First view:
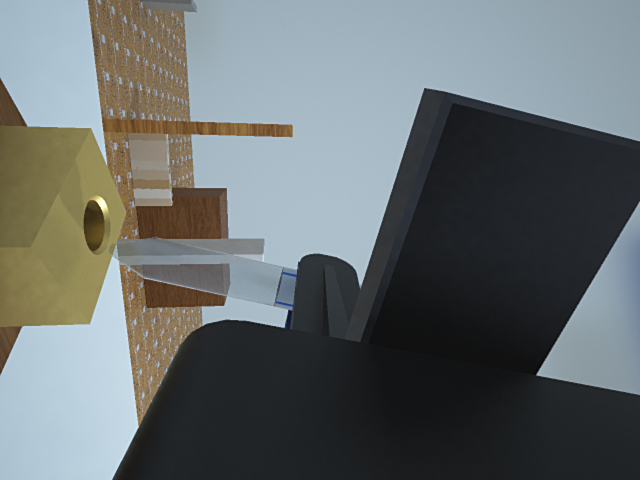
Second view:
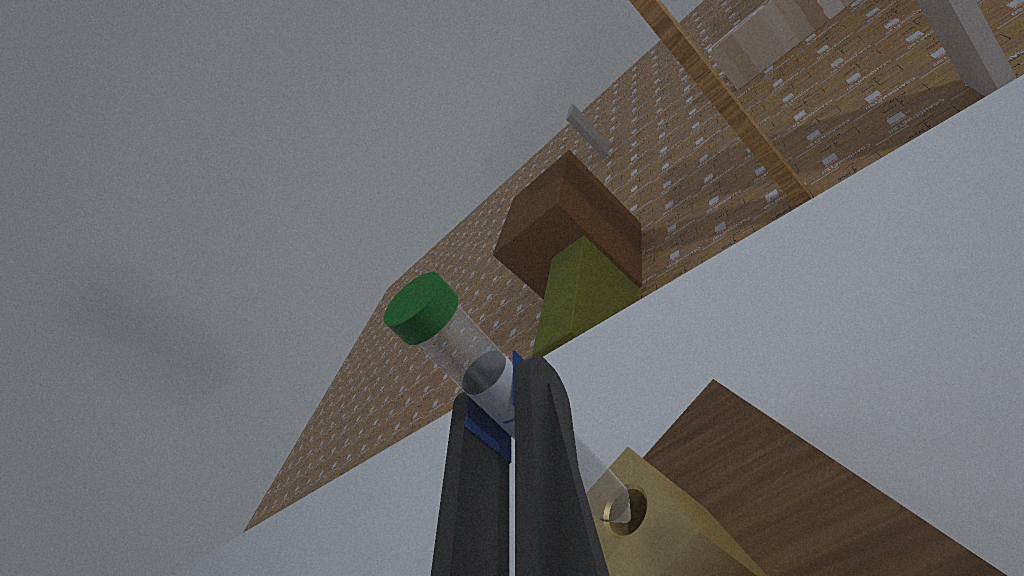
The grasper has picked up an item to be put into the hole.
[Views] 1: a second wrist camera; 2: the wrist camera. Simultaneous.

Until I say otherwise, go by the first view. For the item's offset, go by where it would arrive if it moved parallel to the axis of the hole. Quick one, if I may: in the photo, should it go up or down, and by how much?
Up, 7.3 mm
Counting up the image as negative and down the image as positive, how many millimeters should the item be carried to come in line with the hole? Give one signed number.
-7.3 mm
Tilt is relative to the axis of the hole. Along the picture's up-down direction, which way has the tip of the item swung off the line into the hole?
Upward
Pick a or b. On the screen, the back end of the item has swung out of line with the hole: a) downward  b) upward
a
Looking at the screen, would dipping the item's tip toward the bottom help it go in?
Yes
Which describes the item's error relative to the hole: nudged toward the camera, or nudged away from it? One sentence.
It's nudged toward the camera.
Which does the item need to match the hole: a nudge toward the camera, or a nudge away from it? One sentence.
It needs a nudge away from the camera.
